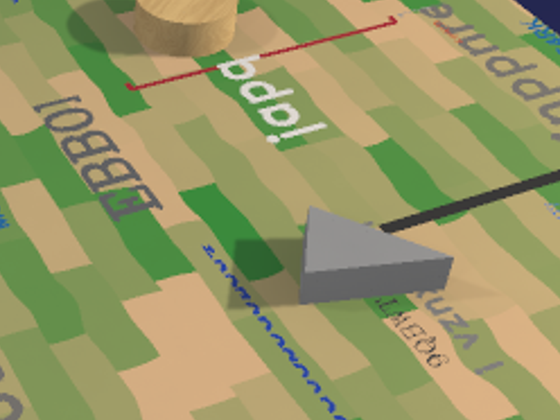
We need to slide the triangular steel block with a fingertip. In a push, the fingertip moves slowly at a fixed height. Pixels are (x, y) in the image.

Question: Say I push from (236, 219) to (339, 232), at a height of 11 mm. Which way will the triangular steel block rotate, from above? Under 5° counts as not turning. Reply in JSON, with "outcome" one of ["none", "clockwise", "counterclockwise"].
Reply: {"outcome": "clockwise"}
